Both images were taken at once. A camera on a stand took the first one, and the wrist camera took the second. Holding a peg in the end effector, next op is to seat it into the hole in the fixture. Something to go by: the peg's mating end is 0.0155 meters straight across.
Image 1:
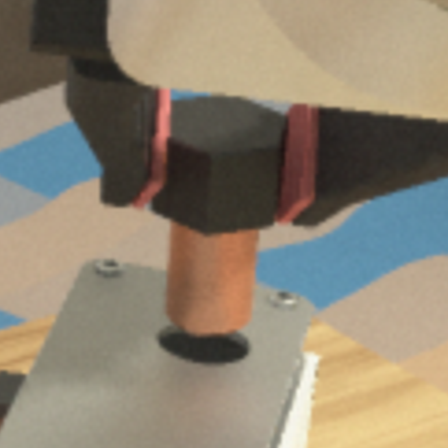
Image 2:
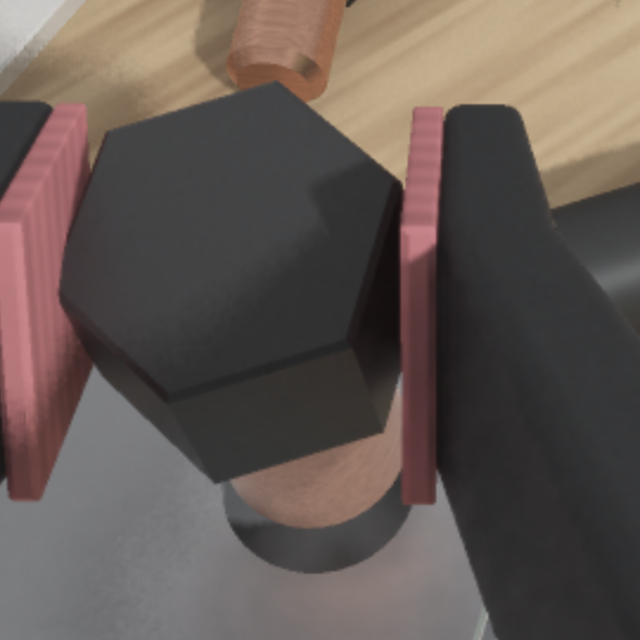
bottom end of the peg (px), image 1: [207, 321]
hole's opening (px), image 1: [204, 342]
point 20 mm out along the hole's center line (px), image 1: [217, 240]
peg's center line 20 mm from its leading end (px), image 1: [215, 221]
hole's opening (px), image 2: [318, 479]
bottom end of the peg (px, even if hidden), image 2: [319, 446]
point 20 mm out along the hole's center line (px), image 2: [292, 370]
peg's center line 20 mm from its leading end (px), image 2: [275, 347]
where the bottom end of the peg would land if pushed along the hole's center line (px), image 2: [323, 464]
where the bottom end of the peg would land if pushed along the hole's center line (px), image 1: [205, 339]

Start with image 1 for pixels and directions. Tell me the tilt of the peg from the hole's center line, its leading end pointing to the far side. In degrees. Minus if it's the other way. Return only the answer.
4

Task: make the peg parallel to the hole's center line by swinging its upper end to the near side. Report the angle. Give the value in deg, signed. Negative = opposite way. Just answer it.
-4

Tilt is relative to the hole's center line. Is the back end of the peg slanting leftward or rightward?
It slants leftward.

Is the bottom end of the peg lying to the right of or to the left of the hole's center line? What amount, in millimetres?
0.1 mm right

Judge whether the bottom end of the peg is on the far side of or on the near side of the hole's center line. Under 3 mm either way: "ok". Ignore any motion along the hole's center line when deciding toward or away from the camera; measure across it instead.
ok

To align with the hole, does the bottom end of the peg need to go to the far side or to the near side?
near side

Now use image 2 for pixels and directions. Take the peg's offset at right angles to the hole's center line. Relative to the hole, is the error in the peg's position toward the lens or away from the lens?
Away from the lens

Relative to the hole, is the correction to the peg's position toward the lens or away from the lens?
Toward the lens

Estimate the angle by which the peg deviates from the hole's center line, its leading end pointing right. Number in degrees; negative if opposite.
4

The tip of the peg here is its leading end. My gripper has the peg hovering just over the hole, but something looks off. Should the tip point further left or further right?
Further left.

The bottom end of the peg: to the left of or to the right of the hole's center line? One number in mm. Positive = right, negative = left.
0.7

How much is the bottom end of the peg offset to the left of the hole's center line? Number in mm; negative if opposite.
-0.7
